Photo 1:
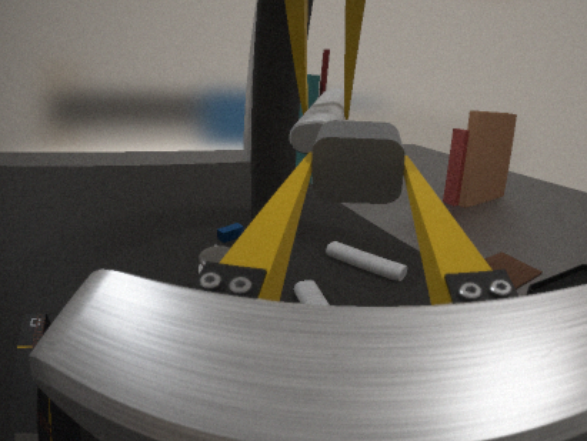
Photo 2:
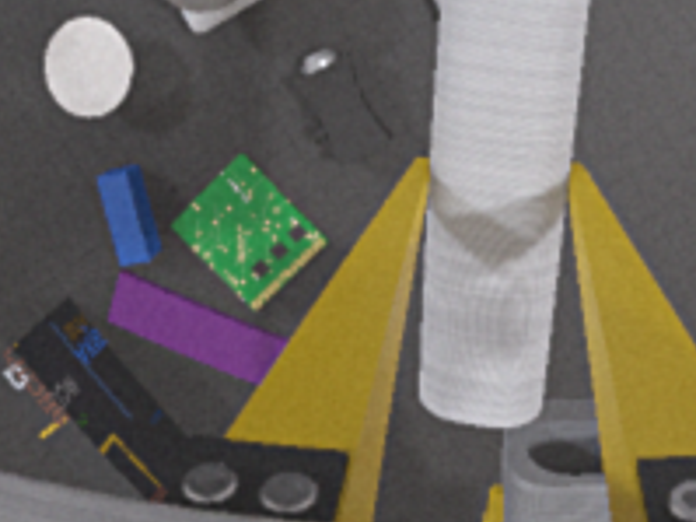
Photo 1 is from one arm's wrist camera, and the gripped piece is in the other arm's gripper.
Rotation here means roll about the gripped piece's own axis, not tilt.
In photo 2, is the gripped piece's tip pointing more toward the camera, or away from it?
Away
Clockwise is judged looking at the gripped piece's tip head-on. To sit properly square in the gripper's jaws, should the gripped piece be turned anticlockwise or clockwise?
Clockwise
